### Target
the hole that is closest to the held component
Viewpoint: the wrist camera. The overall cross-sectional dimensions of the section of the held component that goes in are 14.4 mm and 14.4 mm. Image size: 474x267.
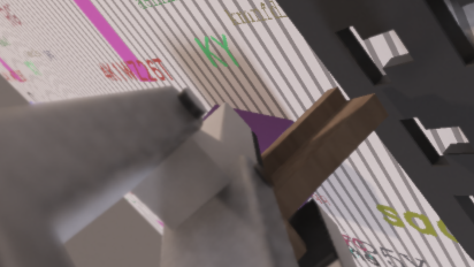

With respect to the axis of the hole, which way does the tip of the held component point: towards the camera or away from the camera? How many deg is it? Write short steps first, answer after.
Tip at (361, 108)
30 mm back along its center line: (278, 193)
If it were straight, that would be at (284, 201)
The difference has a component of 2.1 px towards the camera
At about 1.42 px/mm, that's 2.1 / 1.42 = 1.5 mm
Its back end leans asin(1.5 / 30) = 3° that way, so its tip points away from the camera
=> 3° away
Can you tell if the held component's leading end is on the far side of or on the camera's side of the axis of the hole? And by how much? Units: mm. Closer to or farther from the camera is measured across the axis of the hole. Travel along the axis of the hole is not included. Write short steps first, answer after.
Tip at (361, 108), hole at (377, 53)
Gap along the axis ≈ 9.0 mm
Pushed straight in, it lands at (383, 82)
Its miss has a component of 18.5 px away from the camera
Scale that way ≈ 2.61 px/mm
Offset = 18.5 / 2.61 = 7.1 mm
=> 7.1 mm to the far side
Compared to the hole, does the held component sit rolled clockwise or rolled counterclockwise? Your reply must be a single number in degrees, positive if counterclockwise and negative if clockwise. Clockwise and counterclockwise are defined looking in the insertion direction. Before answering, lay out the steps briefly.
Across its tip, its midline runs from (345, 84) to (377, 132)
Matched to the hole, that would run from (346, 83) to (376, 132)
So it's rolled about 2° counterclockwise
=> +2
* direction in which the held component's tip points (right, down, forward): [0.69, -0.69, 0.24]
